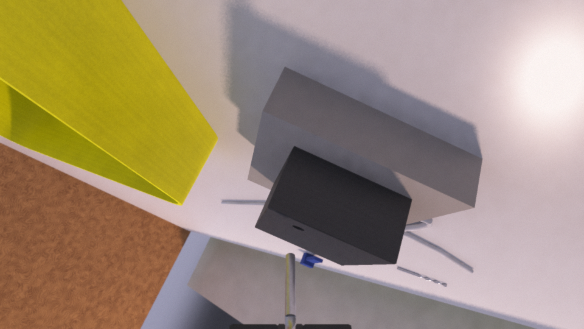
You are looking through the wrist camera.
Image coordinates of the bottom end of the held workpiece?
[290, 254]
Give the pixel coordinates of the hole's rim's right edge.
[304, 230]
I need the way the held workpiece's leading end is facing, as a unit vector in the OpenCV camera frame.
[0.00, -0.64, 0.77]
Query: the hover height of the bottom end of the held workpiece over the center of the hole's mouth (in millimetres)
11 mm
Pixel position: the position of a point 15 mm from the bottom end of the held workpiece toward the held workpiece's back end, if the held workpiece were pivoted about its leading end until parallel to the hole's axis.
[275, 294]
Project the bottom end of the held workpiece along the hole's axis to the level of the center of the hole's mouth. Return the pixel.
[300, 228]
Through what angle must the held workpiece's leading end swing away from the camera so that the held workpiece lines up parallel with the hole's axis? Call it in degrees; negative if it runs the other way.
-29
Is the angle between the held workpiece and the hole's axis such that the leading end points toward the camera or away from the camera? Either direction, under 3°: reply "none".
away
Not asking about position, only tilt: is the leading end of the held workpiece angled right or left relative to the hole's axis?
left
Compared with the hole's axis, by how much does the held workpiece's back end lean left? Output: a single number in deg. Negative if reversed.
-18
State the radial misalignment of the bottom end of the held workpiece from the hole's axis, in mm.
1 mm
